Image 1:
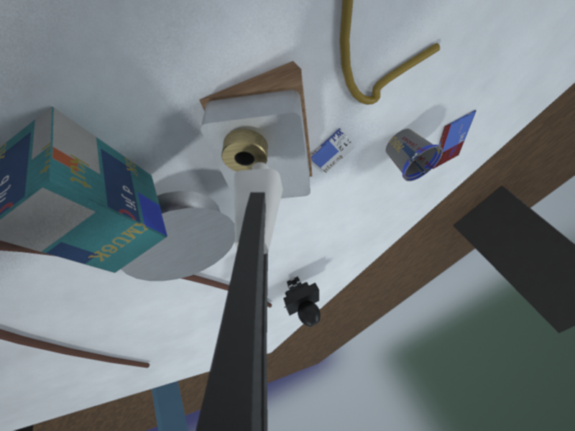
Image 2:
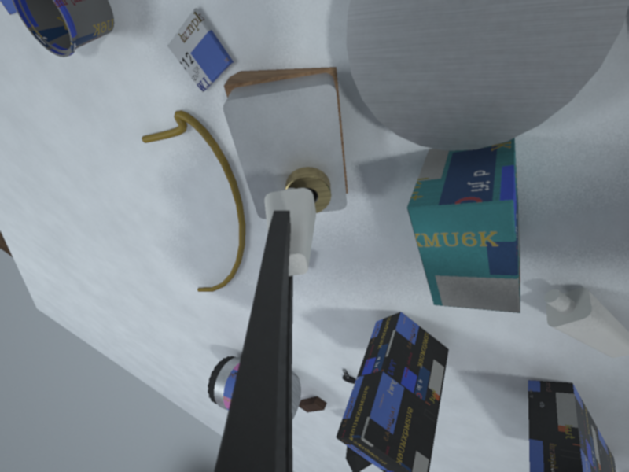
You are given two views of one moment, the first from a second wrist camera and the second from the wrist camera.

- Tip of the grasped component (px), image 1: (260, 167)
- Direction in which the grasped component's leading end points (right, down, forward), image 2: [-0.03, -0.67, 0.74]
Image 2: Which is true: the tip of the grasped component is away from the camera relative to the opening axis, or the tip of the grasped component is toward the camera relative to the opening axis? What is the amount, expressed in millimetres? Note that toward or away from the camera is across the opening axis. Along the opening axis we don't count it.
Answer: Toward, 3 mm
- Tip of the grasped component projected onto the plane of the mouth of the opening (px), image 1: (260, 163)
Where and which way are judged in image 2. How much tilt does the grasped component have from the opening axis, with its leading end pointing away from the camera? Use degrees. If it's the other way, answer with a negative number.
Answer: -1
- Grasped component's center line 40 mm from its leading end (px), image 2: (289, 261)
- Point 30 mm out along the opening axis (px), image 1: (239, 212)
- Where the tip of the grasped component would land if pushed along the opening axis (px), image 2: (291, 191)
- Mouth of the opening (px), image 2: (307, 196)
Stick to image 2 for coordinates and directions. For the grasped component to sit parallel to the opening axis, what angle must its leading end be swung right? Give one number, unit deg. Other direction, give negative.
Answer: 2
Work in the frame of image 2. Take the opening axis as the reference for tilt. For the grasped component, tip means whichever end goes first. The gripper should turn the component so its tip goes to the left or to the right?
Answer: So the tip goes to the right.
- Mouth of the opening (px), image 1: (244, 158)
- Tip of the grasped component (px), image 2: (291, 194)
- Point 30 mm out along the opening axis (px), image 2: (307, 240)
